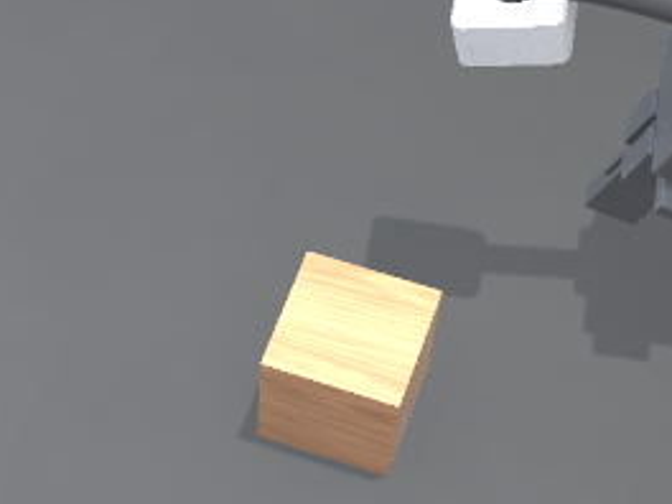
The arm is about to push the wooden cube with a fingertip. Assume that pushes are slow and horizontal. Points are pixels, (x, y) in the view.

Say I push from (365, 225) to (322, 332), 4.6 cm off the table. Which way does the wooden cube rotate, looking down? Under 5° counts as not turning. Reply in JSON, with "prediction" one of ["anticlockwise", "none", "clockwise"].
{"prediction": "anticlockwise"}
